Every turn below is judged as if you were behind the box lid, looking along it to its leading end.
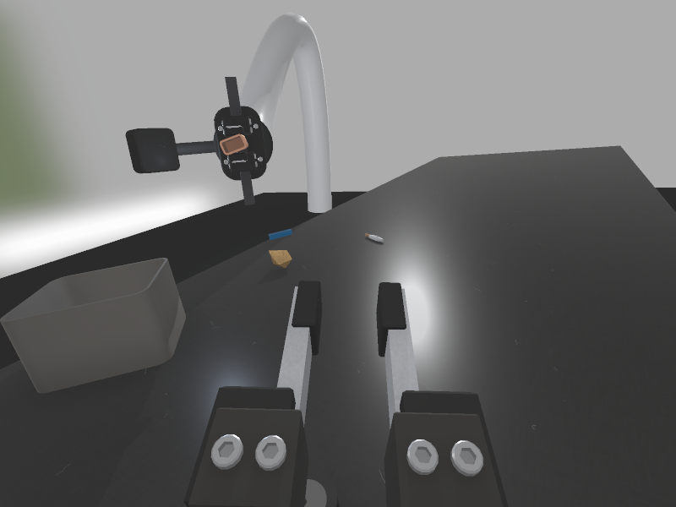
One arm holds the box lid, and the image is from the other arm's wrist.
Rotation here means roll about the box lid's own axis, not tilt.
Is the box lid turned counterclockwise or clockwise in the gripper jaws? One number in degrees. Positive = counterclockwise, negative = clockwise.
-16
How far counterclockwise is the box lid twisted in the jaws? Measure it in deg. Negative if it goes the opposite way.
-16
